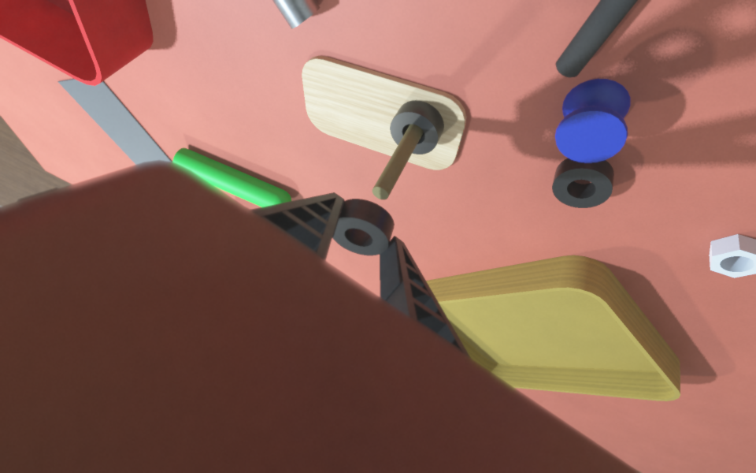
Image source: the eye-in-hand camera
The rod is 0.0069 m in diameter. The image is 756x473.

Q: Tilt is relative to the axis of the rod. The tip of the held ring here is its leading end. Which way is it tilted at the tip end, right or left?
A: left
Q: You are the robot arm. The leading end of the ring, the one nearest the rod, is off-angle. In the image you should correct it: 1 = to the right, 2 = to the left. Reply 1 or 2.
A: 1
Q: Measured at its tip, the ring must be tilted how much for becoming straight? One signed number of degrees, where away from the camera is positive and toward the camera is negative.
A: -2.8°
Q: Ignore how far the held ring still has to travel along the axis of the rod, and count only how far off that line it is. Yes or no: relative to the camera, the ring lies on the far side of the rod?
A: Yes
